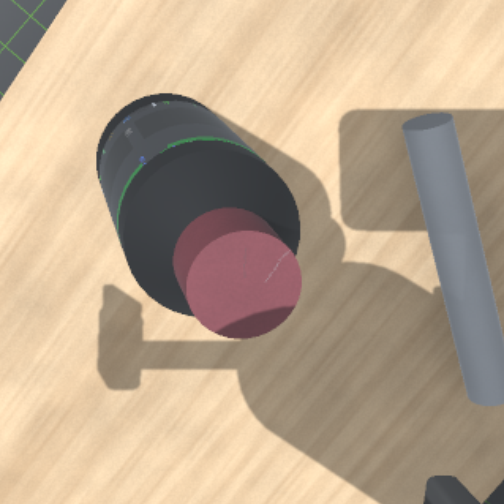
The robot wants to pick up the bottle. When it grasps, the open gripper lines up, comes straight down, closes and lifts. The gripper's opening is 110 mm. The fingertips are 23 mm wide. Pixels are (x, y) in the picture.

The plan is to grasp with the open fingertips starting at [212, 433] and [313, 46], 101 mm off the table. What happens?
It's held firmly, and lifts cleanly.
